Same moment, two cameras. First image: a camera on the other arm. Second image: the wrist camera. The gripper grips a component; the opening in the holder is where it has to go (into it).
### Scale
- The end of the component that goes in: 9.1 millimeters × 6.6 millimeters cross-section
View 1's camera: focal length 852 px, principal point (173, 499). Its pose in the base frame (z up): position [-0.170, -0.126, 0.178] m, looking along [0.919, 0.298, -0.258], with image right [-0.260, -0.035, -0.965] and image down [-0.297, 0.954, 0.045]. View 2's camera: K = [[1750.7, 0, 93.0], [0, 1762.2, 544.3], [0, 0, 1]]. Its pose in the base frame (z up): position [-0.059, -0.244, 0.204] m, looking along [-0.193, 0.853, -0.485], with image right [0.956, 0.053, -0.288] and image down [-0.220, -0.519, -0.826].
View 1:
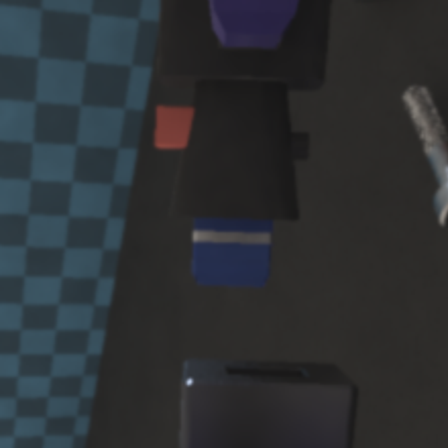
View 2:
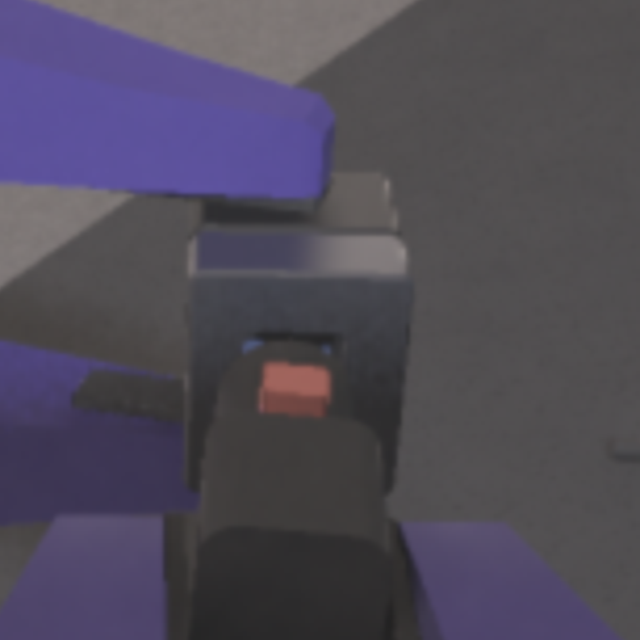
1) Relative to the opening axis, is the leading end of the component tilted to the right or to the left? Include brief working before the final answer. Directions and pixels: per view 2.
Leading end at (281, 390)
30 mm back along its center line: (281, 601)
If it were straight, that would be at (299, 600)
The difference has a component of 17.3 px to the left
At about 15.92 px/mm, that's 17.3 / 15.92 = 1.1 mm
Its rear end leans asin(1.1 / 30) = 2° that way, so its leading end points to the right
Final answer: right
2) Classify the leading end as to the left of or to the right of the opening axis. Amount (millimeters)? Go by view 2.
left, 1.1 mm
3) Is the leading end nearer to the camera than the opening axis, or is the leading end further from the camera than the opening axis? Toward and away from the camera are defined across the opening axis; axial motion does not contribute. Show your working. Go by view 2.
View 2: leading end at (281, 390), opening at (294, 389)
View 1: leading end at (230, 283), opening at (265, 371)
Let g be the gap along the axis, d the offset away from view 2's camera, and s the offset to the right in view 2
s ≈ -1.1 mm
In view 2 it looks 0.0 mm out along the axis: 0.44 g + 0.9 d + 0.01 s = 0.0
In view 1 it looks 10.3 mm out along the axis: 0.99 g + 0.03 d + 0.15 s = 10.3
Solving: g = 10.7 mm, d = -5.2 mm
Final answer: nearer
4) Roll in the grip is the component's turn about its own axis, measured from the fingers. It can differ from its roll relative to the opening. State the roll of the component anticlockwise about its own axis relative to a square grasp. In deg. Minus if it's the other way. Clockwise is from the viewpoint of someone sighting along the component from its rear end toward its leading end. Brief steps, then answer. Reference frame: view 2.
Across its leading end, its midline runs from (245, 387) to (317, 393)
Square in the fingers, that would run from (244, 389) to (318, 392)
So it's rolled about 3° clockwise
Final answer: -3
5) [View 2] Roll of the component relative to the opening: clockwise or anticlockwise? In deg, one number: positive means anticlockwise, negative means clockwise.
-3
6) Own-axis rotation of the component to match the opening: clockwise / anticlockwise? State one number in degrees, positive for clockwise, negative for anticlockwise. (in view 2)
-3
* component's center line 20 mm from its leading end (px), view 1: (240, 102)
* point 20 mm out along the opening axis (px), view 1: (276, 204)
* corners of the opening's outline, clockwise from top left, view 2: (253, 334), (343, 336), (334, 442), (248, 440)
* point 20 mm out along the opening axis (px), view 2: (306, 507)
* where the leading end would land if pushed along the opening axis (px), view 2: (276, 333)
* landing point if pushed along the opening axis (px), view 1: (226, 371)
